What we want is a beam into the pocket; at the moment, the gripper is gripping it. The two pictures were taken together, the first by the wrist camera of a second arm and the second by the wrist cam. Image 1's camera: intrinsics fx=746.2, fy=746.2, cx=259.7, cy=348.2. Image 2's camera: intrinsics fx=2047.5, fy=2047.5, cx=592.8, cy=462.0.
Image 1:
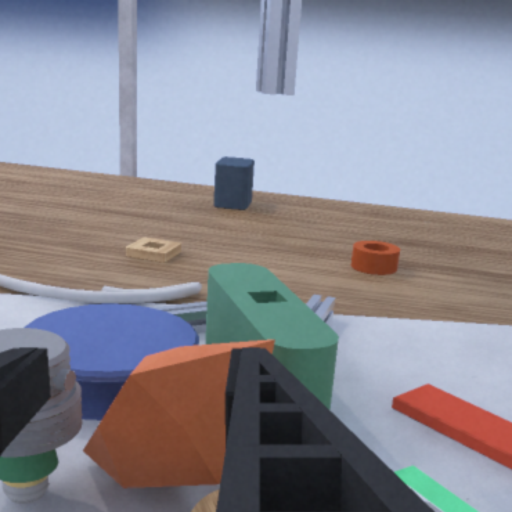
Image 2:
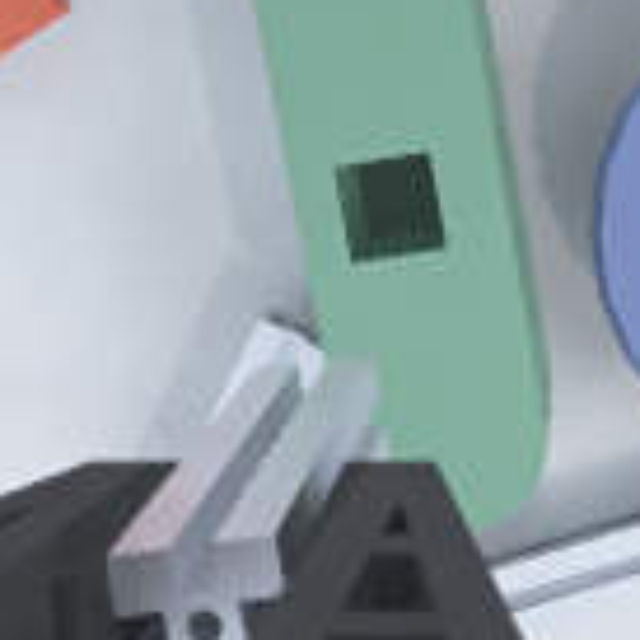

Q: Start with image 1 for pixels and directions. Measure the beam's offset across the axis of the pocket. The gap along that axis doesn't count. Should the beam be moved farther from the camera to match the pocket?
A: No
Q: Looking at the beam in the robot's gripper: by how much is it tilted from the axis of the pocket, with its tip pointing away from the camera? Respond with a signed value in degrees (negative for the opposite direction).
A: 0.0
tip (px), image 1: (274, 93)
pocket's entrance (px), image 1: (267, 296)
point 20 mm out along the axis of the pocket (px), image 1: (271, 241)
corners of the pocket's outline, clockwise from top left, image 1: (247, 292), (276, 290), (287, 301), (257, 303)
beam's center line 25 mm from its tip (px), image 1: (280, 9)
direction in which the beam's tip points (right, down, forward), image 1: [-0.07, 0.91, 0.40]
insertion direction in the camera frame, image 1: [-0.07, 0.91, 0.40]
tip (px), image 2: (323, 418)
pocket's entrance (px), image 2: (390, 208)
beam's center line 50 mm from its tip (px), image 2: (218, 603)
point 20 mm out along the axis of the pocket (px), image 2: (372, 231)
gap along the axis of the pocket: 6.7 cm
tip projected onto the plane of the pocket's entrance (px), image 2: (397, 288)
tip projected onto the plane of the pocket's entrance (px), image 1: (261, 287)
